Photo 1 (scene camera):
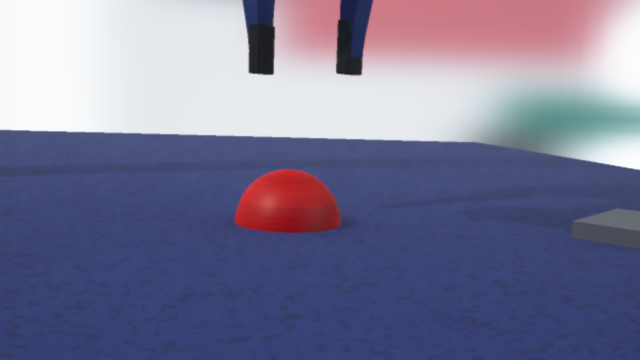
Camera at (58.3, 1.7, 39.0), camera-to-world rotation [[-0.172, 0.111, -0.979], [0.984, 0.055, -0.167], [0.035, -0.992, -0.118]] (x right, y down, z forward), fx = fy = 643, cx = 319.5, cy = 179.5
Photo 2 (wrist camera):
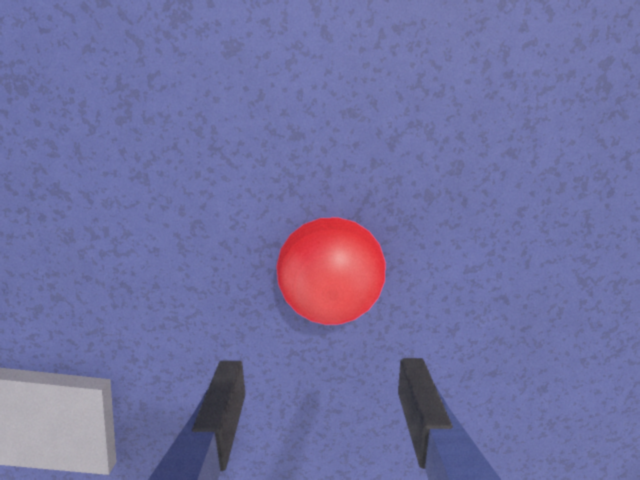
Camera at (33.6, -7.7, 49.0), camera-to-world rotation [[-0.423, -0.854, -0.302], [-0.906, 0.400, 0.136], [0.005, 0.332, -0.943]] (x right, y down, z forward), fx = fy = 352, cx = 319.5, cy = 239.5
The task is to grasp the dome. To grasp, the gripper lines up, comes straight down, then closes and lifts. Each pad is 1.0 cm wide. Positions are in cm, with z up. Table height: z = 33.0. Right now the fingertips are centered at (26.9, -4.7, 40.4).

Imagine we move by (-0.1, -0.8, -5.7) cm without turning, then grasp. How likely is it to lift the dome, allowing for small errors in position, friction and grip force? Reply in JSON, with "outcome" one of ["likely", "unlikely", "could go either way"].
{"outcome": "unlikely"}

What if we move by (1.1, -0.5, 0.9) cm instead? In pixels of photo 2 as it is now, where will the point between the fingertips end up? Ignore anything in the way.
(320, 364)

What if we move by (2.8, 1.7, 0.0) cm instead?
(223, 324)
